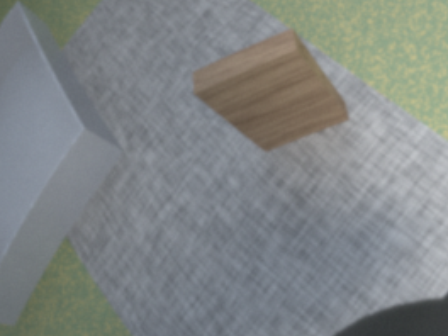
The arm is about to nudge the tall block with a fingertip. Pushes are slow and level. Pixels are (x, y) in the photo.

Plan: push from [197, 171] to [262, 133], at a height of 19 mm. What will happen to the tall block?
It slides along with almost no turn.
